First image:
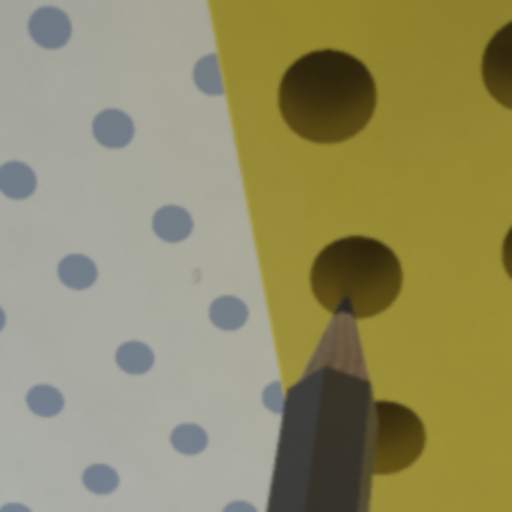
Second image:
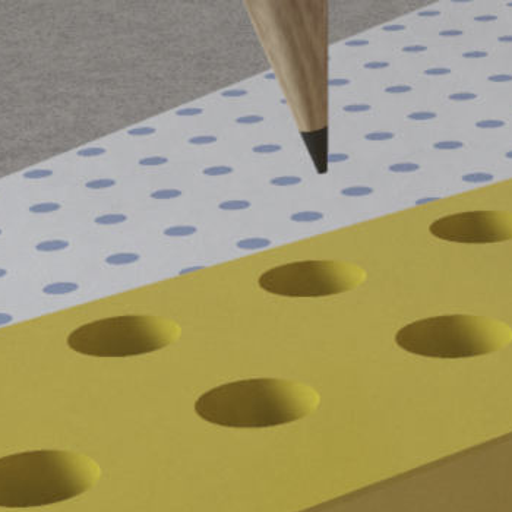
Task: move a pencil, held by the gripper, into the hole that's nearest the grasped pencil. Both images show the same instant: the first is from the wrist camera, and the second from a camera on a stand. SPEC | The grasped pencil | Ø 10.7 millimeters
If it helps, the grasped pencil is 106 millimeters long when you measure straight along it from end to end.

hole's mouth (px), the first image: [356, 278]
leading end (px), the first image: [346, 299]
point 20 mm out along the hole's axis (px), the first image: [356, 357]
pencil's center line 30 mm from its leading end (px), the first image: [324, 462]
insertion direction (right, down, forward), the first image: [0.07, -0.55, 0.83]
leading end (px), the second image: [322, 172]
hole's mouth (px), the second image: [311, 278]
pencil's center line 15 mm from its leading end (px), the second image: [294, 34]
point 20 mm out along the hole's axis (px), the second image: [300, 95]
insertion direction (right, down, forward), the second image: [0.07, 0.91, 0.40]
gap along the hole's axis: 1.09 cm
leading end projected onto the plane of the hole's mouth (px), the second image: [328, 270]
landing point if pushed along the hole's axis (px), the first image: [346, 258]
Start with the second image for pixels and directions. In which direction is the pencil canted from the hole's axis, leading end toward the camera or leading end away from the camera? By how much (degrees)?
toward, 0.6°
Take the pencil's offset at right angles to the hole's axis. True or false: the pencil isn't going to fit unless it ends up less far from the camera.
True
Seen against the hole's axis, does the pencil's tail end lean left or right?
left
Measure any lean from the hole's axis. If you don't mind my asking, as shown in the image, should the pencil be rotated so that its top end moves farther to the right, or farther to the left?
Its top end should move 8.1° farther to the right.
